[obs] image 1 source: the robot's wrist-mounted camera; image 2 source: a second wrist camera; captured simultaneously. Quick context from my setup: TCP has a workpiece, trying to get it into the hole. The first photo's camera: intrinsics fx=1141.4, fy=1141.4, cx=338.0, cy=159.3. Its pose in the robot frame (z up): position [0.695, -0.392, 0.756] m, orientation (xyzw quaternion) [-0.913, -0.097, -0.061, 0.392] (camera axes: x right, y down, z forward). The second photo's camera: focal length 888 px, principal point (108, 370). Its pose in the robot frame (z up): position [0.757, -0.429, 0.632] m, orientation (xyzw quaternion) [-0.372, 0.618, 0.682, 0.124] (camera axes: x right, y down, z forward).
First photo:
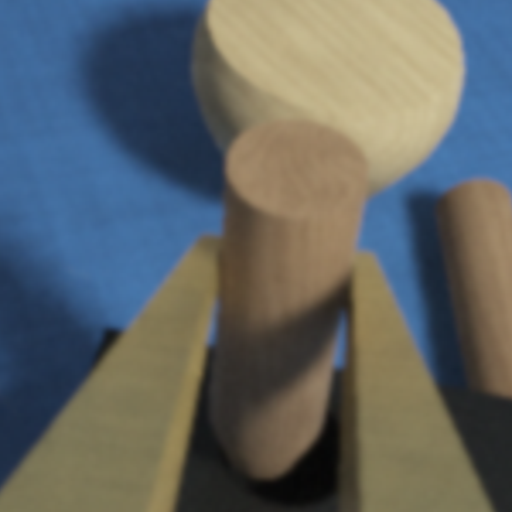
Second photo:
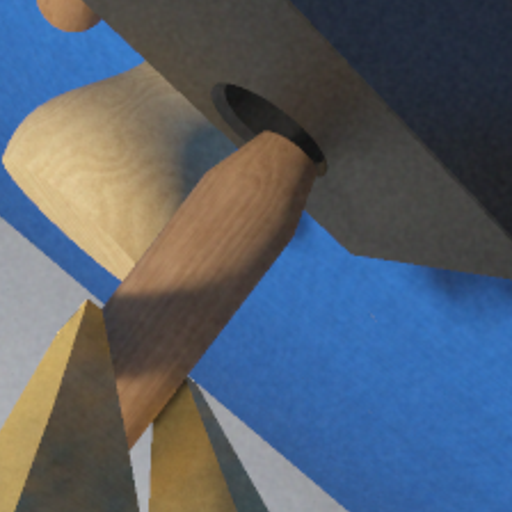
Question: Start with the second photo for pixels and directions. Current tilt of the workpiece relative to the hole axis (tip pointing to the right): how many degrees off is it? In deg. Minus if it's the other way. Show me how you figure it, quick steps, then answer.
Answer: Tip at (288, 154)
50 mm back along its center line: (122, 370)
If it were straight, that would be at (125, 372)
The difference has a component of 2.6 px to the left
At about 5.46 px/mm, that's 2.6 / 5.46 = 0.5 mm
Its back end leans asin(0.5 / 50) = 1° that way, so its tip points to the right
Answer: 1
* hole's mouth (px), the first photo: (289, 443)
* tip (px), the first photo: (261, 447)
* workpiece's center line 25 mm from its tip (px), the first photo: (272, 365)
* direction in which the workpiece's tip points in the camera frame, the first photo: [-0.12, 0.72, 0.69]
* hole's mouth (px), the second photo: (268, 131)
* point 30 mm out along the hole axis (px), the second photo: (170, 261)
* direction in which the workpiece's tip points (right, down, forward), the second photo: [0.61, -0.79, 0.01]
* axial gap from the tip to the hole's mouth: 1.2 mm
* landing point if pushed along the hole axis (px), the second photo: (292, 149)
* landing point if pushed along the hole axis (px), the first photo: (261, 451)
